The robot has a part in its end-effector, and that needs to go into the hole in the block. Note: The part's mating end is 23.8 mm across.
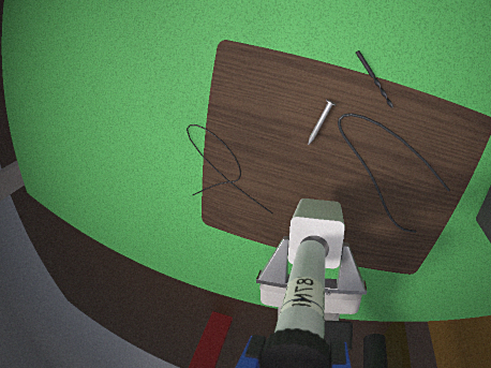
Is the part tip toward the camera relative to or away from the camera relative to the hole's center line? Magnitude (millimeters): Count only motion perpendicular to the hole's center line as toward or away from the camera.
Away, 0.4 mm

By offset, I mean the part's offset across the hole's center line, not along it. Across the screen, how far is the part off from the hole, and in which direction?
2.2 mm to the left

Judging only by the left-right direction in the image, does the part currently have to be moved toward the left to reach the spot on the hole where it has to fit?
No

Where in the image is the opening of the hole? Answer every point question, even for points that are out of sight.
[314, 248]

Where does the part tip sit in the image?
[311, 252]

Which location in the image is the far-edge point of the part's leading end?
[309, 263]

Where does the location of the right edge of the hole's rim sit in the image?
[329, 250]

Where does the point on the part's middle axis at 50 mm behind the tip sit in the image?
[306, 283]

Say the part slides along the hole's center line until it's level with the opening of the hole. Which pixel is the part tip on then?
[311, 248]

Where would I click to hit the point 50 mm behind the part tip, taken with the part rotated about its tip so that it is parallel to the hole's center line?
[306, 283]
